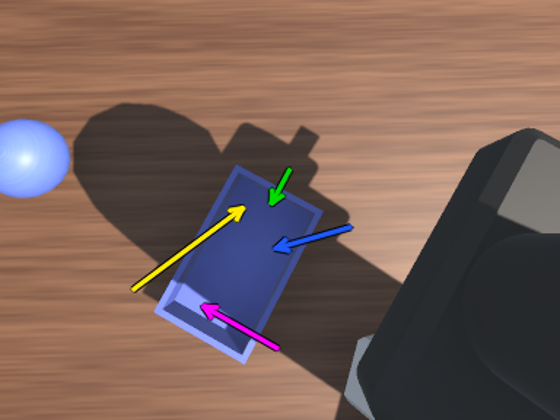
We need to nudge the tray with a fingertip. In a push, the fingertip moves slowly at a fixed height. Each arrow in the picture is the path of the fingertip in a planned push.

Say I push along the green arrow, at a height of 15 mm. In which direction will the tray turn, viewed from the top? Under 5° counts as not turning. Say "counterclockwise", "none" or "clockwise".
none
